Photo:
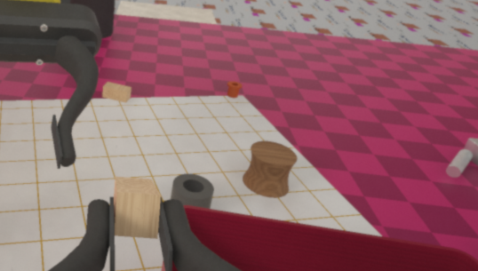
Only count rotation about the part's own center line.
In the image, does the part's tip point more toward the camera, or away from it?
Away
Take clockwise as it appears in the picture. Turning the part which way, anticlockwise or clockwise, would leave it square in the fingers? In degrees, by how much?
4 degrees anticlockwise
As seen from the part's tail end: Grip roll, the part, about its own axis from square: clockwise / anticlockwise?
Clockwise
